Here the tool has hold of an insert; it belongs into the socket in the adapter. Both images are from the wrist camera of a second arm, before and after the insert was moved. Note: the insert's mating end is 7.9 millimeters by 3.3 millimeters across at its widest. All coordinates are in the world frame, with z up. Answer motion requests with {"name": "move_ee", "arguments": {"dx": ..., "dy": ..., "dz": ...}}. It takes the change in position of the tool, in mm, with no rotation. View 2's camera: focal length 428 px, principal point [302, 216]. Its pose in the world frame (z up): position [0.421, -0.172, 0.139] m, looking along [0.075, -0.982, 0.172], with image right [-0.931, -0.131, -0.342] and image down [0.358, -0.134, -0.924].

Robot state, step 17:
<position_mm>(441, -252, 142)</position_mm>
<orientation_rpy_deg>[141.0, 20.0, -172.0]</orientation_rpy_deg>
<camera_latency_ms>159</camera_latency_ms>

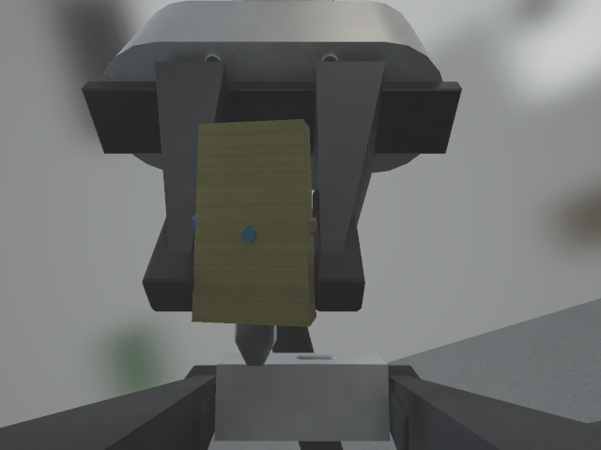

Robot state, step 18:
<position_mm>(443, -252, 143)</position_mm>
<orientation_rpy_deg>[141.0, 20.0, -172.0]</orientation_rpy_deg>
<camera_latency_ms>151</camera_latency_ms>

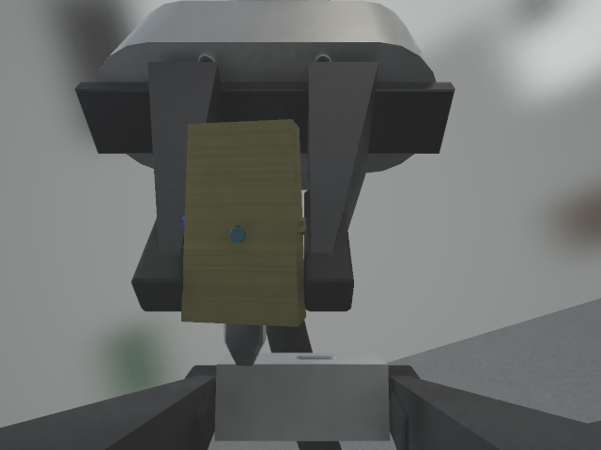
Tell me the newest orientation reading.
[141.0, 20.0, -172.0]
